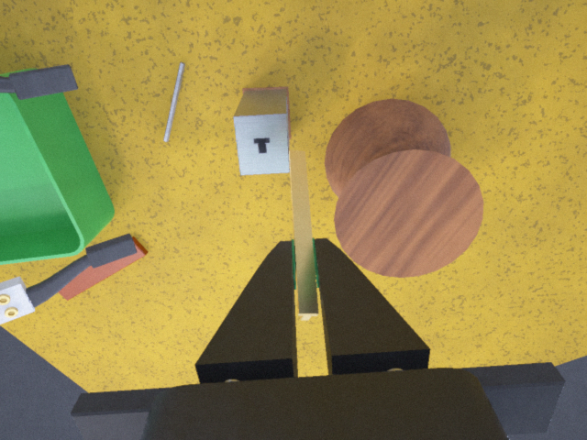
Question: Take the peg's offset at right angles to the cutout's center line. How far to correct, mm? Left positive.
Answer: 15.9 mm

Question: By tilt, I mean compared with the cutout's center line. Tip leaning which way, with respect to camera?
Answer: Toward the camera.

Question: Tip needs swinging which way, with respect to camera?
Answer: Away from the camera.

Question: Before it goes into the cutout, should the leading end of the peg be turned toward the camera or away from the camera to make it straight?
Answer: away

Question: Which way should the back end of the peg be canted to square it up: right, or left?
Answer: It should be canted left.

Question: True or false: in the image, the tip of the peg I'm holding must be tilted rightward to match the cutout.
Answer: True

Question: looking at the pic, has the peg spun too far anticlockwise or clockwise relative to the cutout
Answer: clockwise

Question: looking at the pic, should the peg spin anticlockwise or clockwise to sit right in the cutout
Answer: anticlockwise

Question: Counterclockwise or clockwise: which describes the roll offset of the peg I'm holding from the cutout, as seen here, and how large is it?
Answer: Clockwise, 13°.

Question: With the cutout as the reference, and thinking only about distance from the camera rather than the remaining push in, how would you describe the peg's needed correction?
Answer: Further from the camera

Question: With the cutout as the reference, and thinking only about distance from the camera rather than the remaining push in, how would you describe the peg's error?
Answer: Closer to the camera than the target

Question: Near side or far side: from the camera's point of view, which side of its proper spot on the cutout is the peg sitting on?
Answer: Near side
